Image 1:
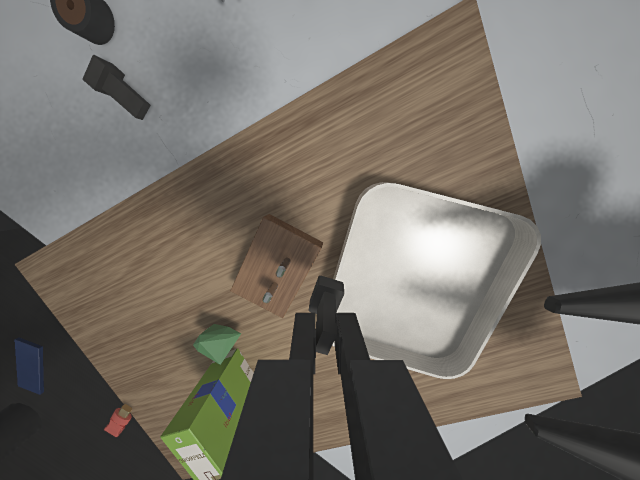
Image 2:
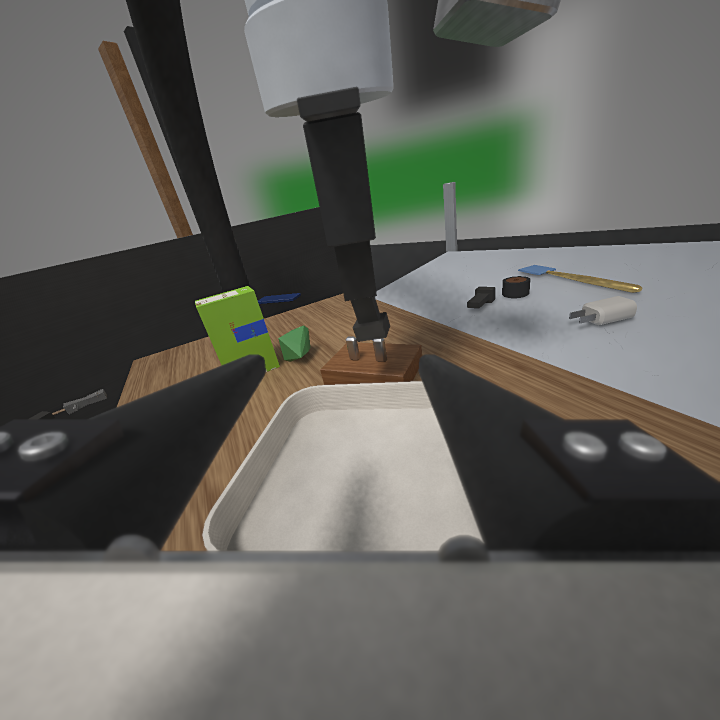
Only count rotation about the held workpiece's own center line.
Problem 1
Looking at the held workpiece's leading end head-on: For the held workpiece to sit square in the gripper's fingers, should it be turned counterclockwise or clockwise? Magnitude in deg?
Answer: 17° clockwise
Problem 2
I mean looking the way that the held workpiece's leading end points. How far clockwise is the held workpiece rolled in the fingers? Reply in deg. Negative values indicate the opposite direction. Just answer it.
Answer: 17
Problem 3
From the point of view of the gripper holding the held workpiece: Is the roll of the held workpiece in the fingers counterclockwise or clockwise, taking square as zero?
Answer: clockwise
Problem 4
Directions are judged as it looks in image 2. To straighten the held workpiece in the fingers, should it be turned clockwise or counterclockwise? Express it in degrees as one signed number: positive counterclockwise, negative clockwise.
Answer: 17
